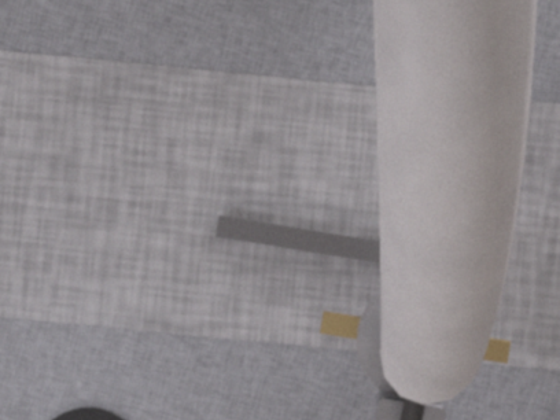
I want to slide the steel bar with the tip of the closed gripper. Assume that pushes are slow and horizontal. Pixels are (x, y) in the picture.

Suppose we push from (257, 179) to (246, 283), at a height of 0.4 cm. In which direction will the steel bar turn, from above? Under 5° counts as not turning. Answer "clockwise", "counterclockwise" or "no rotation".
counterclockwise
